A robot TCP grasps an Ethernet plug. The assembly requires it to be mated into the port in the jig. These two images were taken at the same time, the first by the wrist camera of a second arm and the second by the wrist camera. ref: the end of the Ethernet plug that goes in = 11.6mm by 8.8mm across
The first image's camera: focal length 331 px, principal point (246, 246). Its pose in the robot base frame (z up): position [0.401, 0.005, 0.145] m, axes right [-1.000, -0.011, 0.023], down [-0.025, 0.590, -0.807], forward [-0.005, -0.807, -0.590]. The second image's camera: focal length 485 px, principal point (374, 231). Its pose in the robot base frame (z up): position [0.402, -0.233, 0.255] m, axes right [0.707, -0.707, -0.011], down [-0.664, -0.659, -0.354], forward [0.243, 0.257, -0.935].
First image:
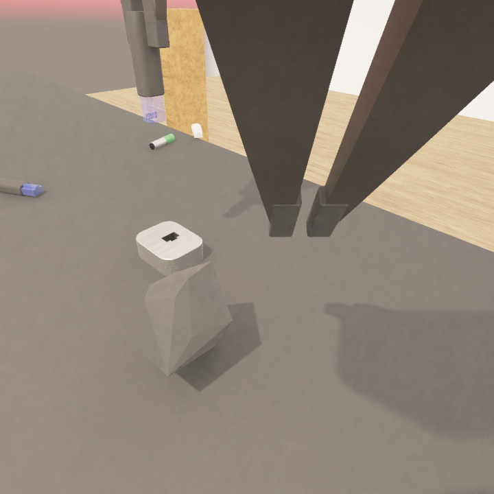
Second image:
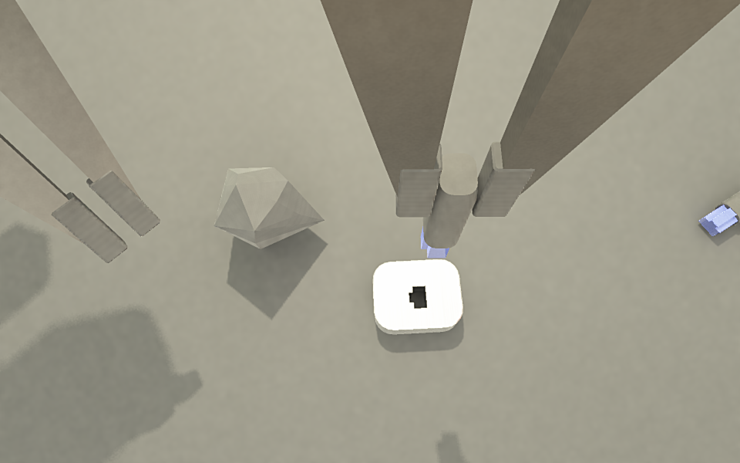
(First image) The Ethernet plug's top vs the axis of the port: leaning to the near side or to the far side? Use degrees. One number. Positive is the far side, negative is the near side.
0

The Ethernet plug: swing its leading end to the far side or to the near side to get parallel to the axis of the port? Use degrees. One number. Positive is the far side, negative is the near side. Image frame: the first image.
0
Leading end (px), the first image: (154, 120)
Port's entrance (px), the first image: (170, 236)
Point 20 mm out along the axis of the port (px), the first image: (167, 214)
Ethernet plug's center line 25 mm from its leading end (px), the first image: (148, 75)
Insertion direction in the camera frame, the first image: [-0.02, 0.81, 0.59]
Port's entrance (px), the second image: (419, 297)
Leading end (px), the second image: (435, 243)
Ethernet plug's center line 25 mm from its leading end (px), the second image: (444, 217)
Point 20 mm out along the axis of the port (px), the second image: (422, 288)
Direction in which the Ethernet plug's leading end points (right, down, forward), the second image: [0.01, 0.35, 0.94]
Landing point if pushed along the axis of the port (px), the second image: (418, 297)
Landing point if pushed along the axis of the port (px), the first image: (170, 237)
